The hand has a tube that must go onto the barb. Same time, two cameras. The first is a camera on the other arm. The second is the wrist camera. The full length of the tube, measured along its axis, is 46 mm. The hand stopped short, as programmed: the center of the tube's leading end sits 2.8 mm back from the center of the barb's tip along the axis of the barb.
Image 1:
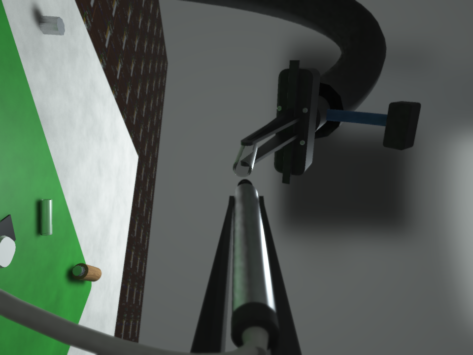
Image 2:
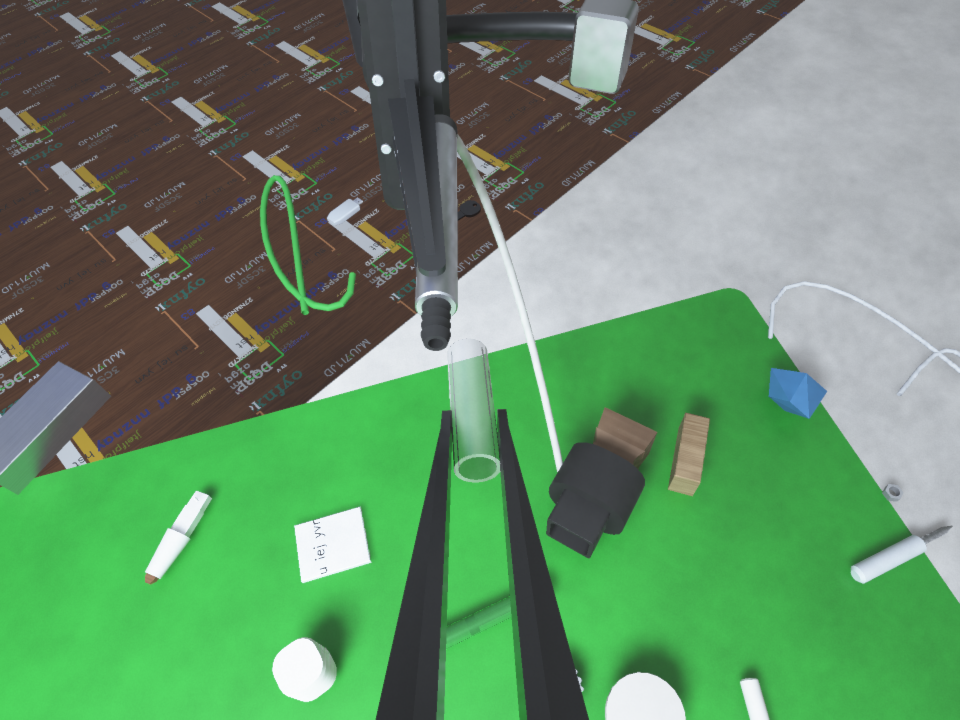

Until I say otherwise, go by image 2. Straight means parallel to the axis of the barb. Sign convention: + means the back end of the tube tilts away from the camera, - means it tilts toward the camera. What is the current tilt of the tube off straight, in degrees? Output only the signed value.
-8
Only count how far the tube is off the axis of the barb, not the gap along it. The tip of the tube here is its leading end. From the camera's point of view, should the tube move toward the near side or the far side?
Toward the near side.
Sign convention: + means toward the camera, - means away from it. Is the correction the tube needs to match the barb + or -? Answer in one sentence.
The correction is +.
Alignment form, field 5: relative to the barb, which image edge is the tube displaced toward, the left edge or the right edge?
Right edge
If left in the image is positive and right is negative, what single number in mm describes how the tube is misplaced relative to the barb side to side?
-10.3 mm
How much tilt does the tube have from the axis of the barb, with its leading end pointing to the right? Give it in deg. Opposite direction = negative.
-3
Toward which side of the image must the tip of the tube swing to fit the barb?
Right
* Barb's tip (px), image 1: [244, 184]
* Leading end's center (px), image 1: [242, 168]
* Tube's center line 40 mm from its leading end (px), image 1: [248, 149]
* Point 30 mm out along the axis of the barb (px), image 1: [243, 169]
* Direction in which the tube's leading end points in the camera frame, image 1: [-0.14, 0.40, -0.90]
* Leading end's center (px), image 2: [467, 352]
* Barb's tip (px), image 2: [435, 343]
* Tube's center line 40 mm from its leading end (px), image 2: [476, 451]
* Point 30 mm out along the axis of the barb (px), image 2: [433, 421]
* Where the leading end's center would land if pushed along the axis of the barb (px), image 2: [467, 346]
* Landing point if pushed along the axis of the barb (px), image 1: [242, 169]
